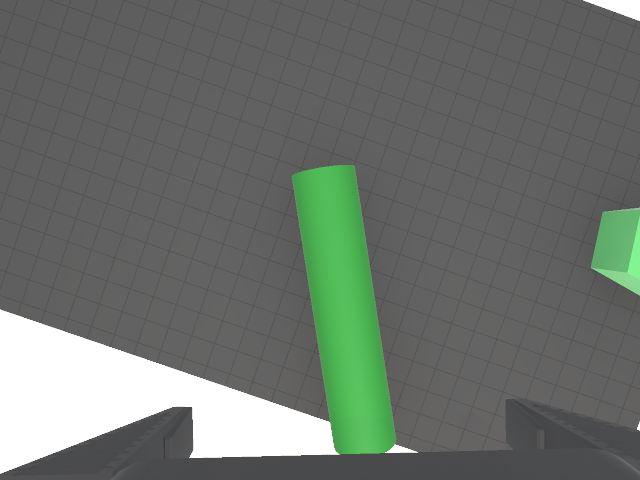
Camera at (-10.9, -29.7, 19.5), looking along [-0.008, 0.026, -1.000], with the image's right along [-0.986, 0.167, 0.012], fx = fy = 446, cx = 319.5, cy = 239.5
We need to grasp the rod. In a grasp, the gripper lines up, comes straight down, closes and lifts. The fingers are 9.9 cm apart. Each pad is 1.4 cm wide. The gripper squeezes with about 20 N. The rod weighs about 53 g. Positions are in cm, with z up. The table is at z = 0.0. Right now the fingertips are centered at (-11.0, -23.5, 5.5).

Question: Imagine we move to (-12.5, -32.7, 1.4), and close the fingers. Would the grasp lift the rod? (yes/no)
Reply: no

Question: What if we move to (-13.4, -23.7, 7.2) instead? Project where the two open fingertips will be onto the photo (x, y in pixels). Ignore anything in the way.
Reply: (262, 434) and (616, 425)

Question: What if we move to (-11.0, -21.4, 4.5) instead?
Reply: (211, 472) and (501, 465)

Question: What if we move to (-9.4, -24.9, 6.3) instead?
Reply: (122, 400) and (454, 392)
